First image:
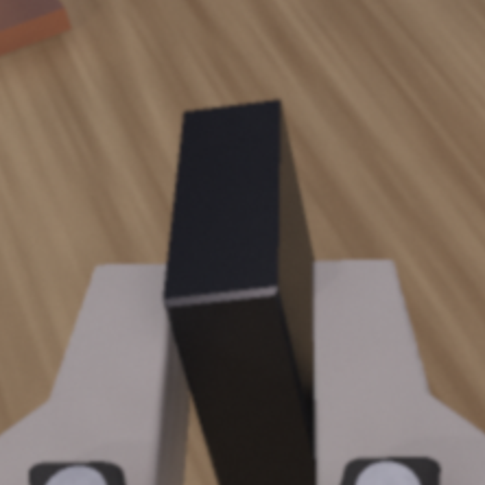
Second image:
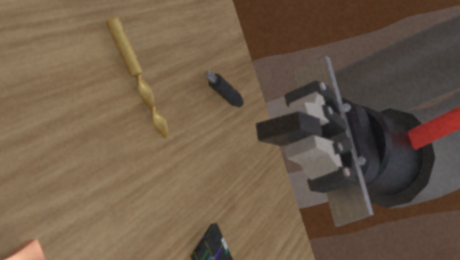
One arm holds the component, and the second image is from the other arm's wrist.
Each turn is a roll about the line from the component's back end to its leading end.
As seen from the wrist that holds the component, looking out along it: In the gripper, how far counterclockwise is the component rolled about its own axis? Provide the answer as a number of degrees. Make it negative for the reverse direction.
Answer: 7.5
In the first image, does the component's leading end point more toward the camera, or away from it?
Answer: Away
